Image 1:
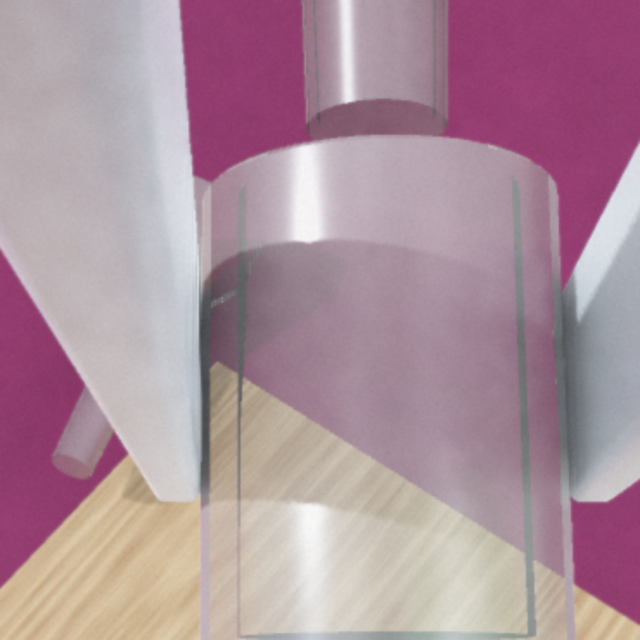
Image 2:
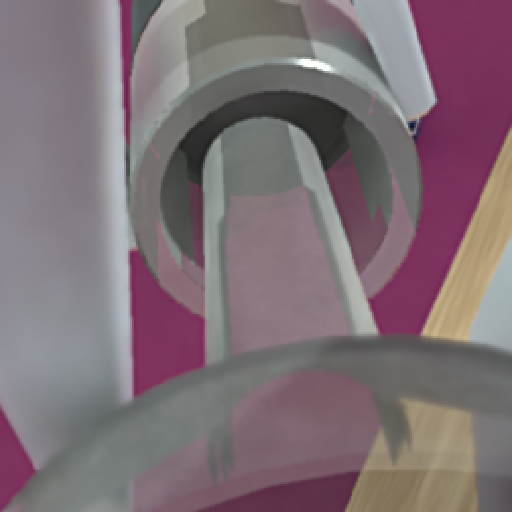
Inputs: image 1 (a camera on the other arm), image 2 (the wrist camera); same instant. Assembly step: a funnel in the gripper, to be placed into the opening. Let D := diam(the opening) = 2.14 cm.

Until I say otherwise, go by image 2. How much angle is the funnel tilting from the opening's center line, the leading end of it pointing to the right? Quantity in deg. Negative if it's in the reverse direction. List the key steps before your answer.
Leading end at (261, 173)
50 mm back along its center line: (312, 471)
If it were straight, that would be at (312, 471)
The difference has a component of 0.4 px to the right
At about 16.28 px/mm, that's 0.4 / 16.28 = 0.0 mm
Its tail end leans asin(0.0 / 50) = 0° that way
Answer: 0
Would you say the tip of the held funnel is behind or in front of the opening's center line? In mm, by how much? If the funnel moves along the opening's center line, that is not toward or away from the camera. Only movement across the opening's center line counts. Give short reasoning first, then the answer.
Image 2: leading end at (261, 173), opening at (276, 204)
Image 1: leading end at (376, 126), opening at (377, 199)
Let g be the gap along the axis, d the offset away from image 2's camera, and s the offset to the right in image 2
s ≈ -0.8 mm
In image 2 it looks -2.9 mm out along the axis: 0.38 g + 0.92 d + 0.01 s = -2.9
In image 1 it looks 5.3 mm out along the axis: 0.94 g - 0.32 d - 0.06 s = 5.3
Solving: g = 4.0 mm, d = -4.8 mm
Answer: 4.8 mm in front
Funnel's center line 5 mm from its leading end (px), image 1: (375, 63)
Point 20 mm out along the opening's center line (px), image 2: (293, 299)
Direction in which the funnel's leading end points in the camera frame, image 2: [-0.01, -0.52, 0.85]
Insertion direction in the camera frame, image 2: [-0.01, -0.52, 0.85]
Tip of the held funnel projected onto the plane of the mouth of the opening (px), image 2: (258, 157)
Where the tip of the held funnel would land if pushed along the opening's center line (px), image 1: (377, 177)
